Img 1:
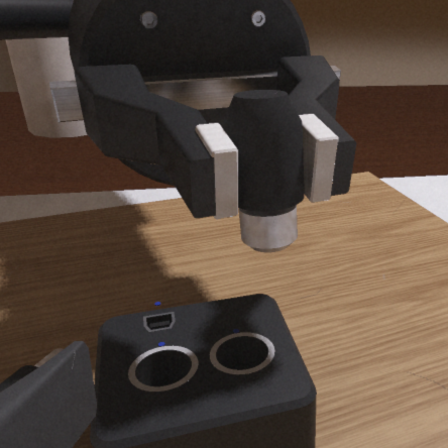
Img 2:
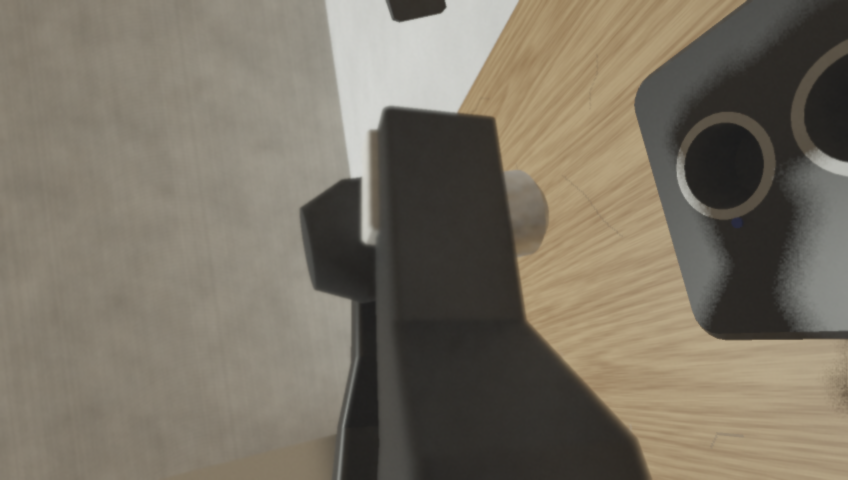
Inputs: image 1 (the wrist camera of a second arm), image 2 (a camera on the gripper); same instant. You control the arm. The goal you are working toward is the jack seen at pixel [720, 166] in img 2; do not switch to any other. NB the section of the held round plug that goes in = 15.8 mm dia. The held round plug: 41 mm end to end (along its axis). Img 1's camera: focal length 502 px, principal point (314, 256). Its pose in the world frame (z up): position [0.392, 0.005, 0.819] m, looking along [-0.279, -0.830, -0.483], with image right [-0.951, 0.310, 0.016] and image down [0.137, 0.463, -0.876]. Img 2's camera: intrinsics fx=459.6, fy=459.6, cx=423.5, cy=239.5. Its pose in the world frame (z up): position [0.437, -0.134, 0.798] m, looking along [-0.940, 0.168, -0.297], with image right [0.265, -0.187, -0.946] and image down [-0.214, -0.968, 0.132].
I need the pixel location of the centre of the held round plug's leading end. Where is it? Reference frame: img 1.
(270, 243)
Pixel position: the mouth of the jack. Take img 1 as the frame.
(242, 352)
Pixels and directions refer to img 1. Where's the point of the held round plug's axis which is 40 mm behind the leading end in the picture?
(260, 98)
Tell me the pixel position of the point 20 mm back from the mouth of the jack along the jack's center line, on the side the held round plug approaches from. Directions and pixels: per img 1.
(238, 298)
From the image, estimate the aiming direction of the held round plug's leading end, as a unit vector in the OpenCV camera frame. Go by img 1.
[0.02, 0.89, 0.46]
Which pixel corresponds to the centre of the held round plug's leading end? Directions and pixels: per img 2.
(531, 211)
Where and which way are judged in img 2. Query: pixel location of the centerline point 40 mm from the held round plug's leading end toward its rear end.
(313, 247)
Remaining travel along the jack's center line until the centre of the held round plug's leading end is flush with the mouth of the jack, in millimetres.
36 mm
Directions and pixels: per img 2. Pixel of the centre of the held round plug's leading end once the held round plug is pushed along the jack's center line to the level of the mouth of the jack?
(680, 191)
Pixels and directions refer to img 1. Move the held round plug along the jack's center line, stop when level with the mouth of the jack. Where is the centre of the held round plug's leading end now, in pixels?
(273, 343)
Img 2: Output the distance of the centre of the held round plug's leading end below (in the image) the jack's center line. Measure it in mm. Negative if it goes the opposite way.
+4
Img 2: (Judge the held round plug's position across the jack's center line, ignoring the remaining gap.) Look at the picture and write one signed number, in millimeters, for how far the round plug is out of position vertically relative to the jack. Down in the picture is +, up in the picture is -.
+4 mm
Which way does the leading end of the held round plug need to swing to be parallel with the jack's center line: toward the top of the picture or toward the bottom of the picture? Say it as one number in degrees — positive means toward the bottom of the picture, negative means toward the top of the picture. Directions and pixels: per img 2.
+2
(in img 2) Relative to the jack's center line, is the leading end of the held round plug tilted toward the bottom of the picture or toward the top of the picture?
up
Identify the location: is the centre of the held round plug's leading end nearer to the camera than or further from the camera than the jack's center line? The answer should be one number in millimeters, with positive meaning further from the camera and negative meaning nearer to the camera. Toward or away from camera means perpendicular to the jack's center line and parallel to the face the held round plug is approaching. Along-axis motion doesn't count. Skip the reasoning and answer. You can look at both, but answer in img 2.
+9
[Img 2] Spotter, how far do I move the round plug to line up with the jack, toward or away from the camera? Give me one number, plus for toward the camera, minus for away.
+9 mm
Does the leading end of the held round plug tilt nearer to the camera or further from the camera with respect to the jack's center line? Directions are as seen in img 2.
further
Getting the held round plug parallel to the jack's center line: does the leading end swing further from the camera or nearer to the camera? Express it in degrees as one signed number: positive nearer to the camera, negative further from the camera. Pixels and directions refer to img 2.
+2
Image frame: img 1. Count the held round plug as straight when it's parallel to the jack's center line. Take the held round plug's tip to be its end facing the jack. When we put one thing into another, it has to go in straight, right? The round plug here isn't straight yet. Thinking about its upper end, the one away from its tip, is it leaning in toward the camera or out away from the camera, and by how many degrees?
Out away from the camera, 2 degrees.
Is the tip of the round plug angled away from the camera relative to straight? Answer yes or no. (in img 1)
no
